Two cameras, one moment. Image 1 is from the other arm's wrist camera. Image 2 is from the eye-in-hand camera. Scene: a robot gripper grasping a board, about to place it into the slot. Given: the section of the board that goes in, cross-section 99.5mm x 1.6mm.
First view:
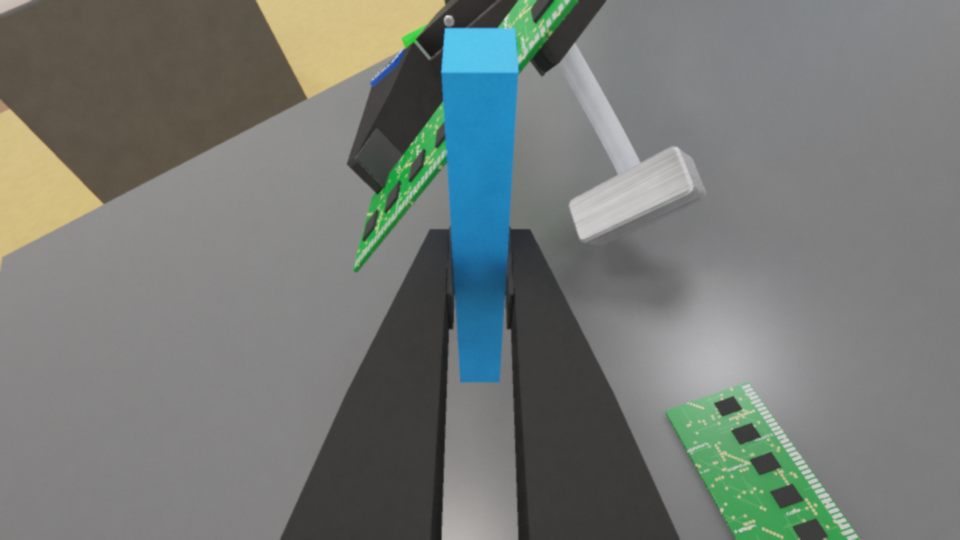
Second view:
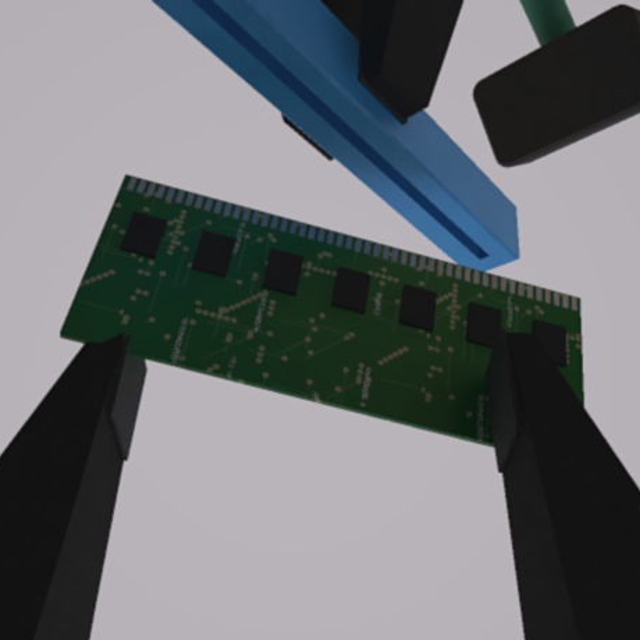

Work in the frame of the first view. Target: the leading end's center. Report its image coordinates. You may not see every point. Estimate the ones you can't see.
(444, 161)

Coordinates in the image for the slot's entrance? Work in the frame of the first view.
(481, 229)

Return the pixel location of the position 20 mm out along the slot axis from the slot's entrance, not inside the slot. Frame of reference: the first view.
(481, 180)

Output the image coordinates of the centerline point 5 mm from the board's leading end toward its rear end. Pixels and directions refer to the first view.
(445, 151)

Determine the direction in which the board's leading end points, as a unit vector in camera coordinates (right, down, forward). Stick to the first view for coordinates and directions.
[0.00, 0.67, -0.74]

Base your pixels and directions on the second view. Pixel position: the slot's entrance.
(354, 139)

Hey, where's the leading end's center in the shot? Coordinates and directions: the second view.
(357, 239)

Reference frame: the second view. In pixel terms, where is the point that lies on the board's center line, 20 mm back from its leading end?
(344, 314)

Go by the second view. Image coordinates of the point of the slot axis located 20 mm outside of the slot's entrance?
(350, 221)

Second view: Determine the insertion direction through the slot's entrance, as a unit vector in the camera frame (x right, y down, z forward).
[0.07, -0.90, 0.43]

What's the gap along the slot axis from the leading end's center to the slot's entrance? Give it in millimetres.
11.4 mm

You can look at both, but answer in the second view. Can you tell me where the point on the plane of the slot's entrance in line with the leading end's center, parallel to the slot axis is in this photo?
(359, 196)

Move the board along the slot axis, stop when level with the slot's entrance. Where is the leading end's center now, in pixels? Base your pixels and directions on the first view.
(442, 190)

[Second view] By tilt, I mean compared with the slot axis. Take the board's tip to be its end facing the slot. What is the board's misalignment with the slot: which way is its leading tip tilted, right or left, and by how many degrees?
Right, 5 degrees

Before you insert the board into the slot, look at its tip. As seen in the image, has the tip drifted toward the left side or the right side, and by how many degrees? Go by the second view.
The right side, 5 degrees

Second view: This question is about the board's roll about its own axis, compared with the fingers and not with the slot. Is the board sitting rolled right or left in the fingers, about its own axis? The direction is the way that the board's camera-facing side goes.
right

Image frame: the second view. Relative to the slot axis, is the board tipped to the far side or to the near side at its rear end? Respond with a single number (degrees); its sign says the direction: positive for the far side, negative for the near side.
-7

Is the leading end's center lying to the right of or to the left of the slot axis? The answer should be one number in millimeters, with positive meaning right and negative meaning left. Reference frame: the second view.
1.5

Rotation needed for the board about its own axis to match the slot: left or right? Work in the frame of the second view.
right

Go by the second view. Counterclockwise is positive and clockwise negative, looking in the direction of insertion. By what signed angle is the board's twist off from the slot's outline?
+37°

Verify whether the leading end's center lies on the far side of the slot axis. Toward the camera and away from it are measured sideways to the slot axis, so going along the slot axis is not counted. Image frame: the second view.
yes

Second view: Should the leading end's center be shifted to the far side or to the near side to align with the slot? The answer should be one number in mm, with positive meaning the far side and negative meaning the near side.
-17.2
